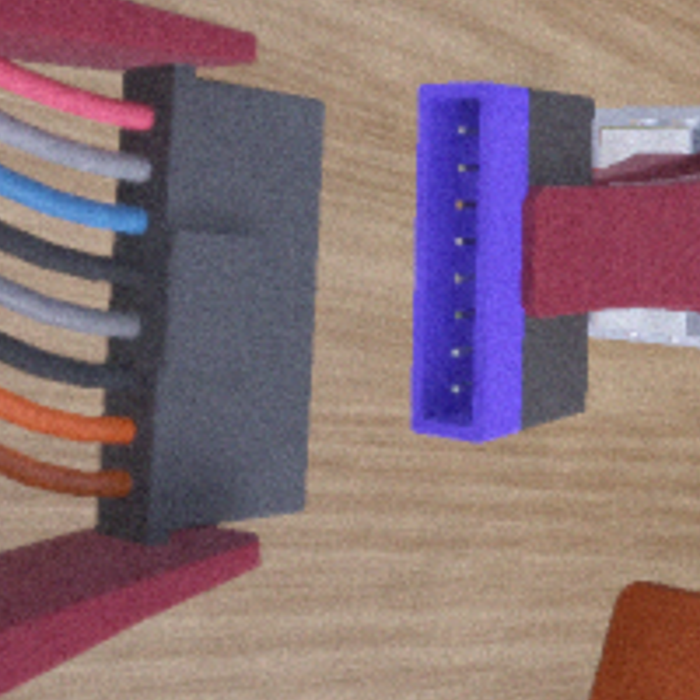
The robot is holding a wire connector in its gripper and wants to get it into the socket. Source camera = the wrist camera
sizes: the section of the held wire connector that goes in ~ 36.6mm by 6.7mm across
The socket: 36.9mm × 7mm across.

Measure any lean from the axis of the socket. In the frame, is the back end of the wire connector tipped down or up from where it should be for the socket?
up
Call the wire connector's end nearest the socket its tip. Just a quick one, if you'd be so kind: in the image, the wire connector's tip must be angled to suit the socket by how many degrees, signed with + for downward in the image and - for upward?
-5°
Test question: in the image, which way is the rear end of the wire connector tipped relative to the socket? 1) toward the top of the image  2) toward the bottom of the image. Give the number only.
1
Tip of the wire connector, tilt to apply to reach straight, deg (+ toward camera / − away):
-7°
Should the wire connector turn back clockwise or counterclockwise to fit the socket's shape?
clockwise
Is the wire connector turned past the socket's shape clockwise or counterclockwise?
counterclockwise
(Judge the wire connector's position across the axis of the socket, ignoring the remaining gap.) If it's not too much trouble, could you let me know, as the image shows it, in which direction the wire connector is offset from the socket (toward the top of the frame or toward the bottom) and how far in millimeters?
Toward the bottom of the frame, 2.8 mm
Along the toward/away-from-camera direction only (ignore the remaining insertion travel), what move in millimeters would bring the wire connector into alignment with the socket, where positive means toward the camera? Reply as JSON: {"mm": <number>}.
{"mm": -3.8}
